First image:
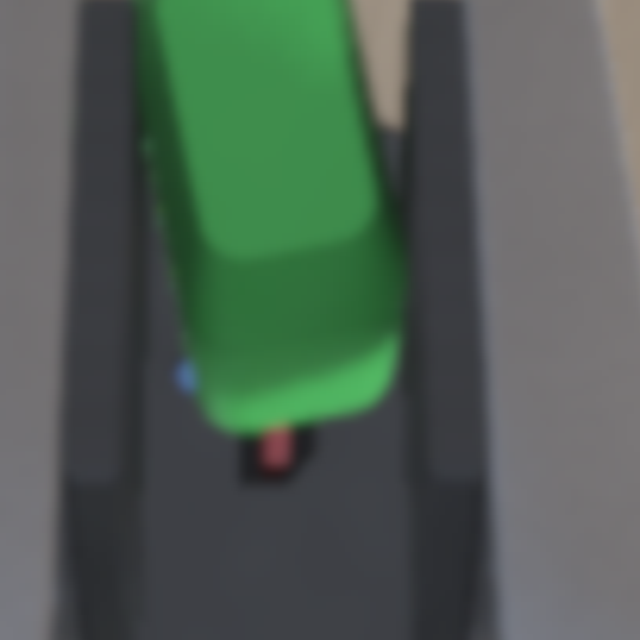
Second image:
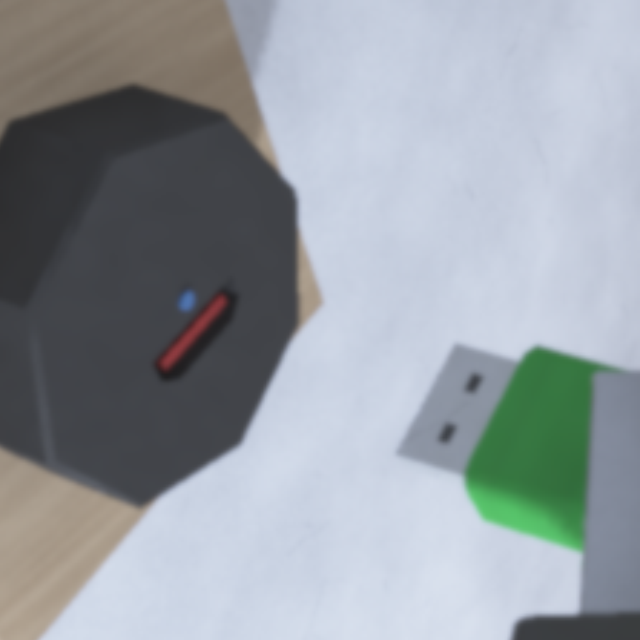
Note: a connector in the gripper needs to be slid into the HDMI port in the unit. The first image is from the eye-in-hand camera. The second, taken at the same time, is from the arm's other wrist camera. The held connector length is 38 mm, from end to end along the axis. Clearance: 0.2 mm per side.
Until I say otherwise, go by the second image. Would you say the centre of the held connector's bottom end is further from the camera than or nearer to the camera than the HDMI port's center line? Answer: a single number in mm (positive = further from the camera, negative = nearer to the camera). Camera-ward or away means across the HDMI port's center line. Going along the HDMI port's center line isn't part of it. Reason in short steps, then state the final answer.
Tip at [430, 408], HDMI port at [200, 334]
Gap along the axis ≈ 30.0 mm
Pushed straight in, it lands at [194, 323]
Its miss has a component of 8.6 px nearer to the camera
Scale that way ≈ 5.72 px/mm
Offset = 8.6 / 5.72 = 1.5 mm
So: -1.5
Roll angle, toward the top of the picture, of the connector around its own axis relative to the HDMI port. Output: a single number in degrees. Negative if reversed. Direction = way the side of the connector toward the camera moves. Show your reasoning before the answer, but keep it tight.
Across its tip, its midline runs from [400, 465] to [460, 353]
Matched to the HDMI port, that would run from [396, 457] to [463, 362]
So it's rolled about 11° toward the bottom of the picture
So: -11
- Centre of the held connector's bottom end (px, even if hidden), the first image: [268, 291]
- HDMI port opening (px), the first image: [277, 375]
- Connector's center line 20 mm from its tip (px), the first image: [266, 203]
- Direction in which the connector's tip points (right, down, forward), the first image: [0.00, 0.21, 0.98]
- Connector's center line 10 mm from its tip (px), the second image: [515, 434]
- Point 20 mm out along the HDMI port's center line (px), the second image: [353, 389]
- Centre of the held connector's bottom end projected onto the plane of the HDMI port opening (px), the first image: [249, 376]
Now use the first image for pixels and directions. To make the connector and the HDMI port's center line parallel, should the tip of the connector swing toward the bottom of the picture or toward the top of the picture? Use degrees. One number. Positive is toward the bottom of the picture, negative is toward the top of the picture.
-2
